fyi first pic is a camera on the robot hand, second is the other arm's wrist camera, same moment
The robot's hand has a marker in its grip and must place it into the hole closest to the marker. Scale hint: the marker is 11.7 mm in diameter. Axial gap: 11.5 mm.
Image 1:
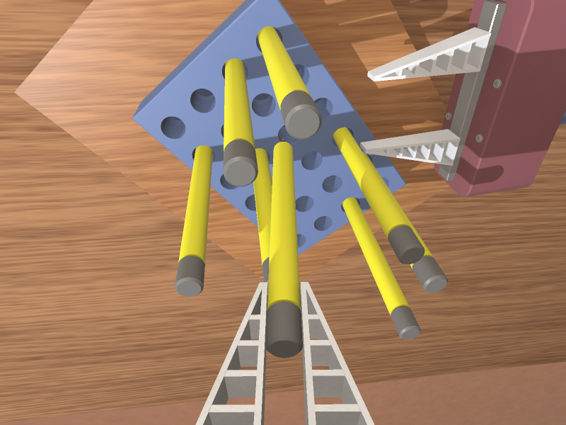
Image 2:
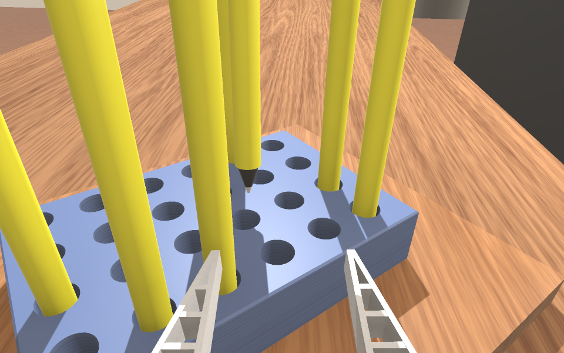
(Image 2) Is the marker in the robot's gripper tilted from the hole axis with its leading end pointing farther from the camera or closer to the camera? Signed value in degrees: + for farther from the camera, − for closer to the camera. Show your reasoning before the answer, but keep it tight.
If it were straight, the marker would be seen about 55° from end-on
It's seen about 62° from end-on
Its rear end leans 62 - 55 = 7° farther from the camera, so its leading end points closer to the camera
Final answer: -7

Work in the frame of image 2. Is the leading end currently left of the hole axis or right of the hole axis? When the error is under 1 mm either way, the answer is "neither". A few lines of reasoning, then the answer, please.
Leading end at (248, 192), hole at (244, 219)
Gap along the axis ≈ 11.5 mm
Pushed straight in, it lands at (249, 212)
Its miss has a component of 5.6 px right
Scale that way ≈ 2.11 px/mm
Offset = 5.6 / 2.11 = 2.7 mm
Final answer: right

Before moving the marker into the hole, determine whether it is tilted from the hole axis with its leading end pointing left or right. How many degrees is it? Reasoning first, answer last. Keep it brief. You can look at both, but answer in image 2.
Leading end at (248, 192)
50 mm back along its center line: (246, 84)
If it were straight, that would be at (244, 88)
The difference has a component of 1.8 px right
At about 2.49 px/mm, that's 1.8 / 2.49 = 0.7 mm
Its rear end leans asin(0.7 / 50) = 1° that way, so its leading end points left
Final answer: 1° left

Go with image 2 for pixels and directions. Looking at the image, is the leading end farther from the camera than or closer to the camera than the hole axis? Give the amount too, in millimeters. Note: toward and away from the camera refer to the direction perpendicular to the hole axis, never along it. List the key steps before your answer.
Image 2: leading end at (248, 192), hole at (244, 219)
Image 1: leading end at (283, 140), hole at (289, 134)
Let g be the gap along the axis, d the offset away from image 2's camera, and s the offset to the right in image 2
s ≈ 2.6 mm
In image 2 it looks 12.2 mm out along the axis: 0.78 g + 0.63 d - 0.01 s = 12.2
In image 1 it looks -4.8 mm across the axis (right is positive): -0.99 d + 0.15 s = -4.8
Solving: g = 11.4 mm, d = 5.2 mm
Final answer: 5.2 mm farther
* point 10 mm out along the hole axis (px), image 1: (291, 141)
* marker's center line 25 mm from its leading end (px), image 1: (283, 158)
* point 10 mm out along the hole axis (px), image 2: (243, 202)
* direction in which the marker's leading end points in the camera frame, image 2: [-0.02, 0.90, 0.43]
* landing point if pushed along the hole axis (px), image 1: (281, 132)
